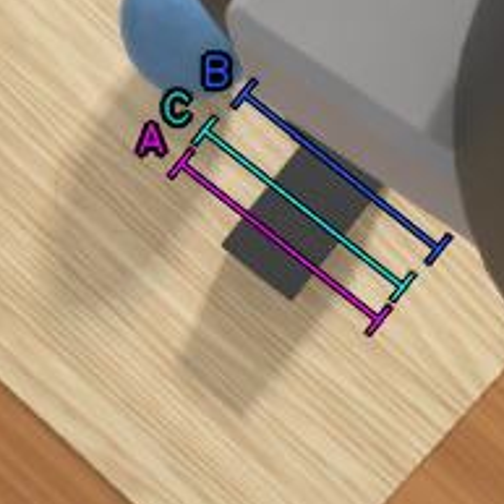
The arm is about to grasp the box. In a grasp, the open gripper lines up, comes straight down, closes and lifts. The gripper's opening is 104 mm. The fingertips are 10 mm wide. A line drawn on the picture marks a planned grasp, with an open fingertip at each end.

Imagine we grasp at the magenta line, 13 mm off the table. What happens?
It's held firmly, and lifts cleanly.
